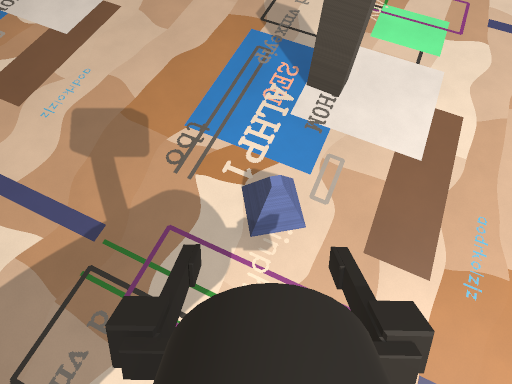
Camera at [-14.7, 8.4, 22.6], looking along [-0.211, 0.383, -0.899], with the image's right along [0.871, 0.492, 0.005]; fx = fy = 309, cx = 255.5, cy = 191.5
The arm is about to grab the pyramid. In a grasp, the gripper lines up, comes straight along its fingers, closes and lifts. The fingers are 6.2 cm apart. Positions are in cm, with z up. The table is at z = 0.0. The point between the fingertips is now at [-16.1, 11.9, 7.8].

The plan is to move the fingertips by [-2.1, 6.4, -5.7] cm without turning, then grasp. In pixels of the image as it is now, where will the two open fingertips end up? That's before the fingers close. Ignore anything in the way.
[237, 186] and [320, 187]

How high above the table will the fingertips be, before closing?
2.0 cm

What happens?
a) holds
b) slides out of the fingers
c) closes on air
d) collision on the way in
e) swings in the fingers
a

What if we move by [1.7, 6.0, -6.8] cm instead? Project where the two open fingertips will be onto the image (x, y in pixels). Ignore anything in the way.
[280, 219] and [363, 221]

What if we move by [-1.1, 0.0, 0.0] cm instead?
[182, 243] and [308, 245]

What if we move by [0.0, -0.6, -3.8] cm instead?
[205, 279] and [311, 281]

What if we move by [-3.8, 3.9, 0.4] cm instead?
[181, 156] and [295, 158]

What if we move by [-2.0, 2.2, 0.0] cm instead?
[193, 200] and [311, 202]

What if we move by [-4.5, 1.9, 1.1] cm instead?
[145, 174] and [267, 176]

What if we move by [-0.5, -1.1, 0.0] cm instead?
[179, 268] and [310, 270]

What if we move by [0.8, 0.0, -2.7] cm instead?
[221, 274] and [332, 276]
